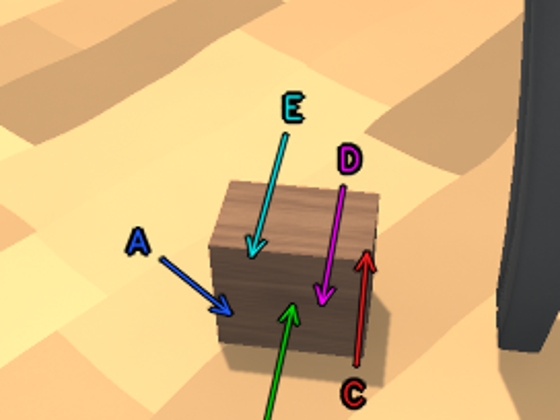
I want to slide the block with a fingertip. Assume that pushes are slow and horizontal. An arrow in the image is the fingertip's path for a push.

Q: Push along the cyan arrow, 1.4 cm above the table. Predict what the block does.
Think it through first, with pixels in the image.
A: The push goes from (285, 134) to (251, 255).
In the image, it goes mostly down.
The center of mass is at (297, 269).
The push's line passes left of the center of mass.
Pushing down, left of the center of mass, turns it counterclockwise.
Answer: It slides, and turns counterclockwise by about 45° (seen from above).
